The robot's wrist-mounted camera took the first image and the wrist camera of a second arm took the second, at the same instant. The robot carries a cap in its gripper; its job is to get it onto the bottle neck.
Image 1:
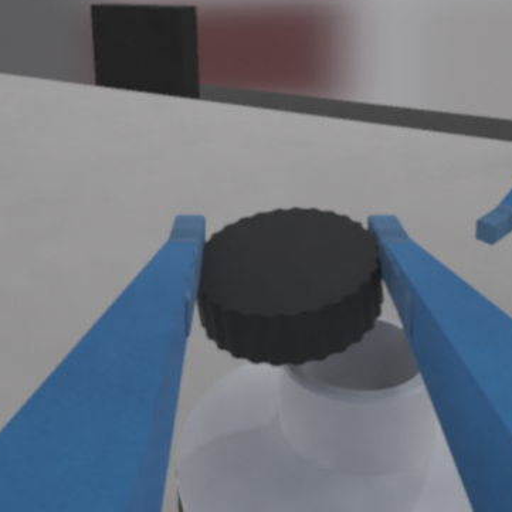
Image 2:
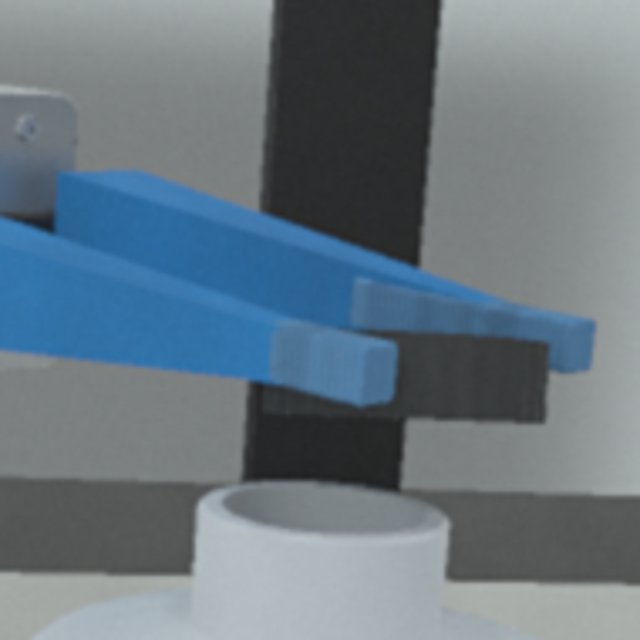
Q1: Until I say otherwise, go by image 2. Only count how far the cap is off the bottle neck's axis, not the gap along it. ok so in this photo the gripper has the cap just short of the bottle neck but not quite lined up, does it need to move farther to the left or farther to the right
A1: farther to the left
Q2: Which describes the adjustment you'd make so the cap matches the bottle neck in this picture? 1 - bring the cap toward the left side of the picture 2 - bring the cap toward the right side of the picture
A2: 1
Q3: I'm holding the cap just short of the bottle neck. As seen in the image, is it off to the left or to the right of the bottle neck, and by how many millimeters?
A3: To the right, 11 mm
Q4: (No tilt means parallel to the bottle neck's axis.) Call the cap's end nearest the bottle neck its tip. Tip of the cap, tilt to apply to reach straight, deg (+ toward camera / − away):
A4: -10°
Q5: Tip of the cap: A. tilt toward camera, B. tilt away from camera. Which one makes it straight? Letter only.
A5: B
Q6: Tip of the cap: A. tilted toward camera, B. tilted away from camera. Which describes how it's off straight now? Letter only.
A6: A
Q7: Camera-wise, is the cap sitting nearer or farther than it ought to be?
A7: farther
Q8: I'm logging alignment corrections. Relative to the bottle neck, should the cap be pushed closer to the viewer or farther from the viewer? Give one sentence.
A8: It should be pushed closer to the viewer.
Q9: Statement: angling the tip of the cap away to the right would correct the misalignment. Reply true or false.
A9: false
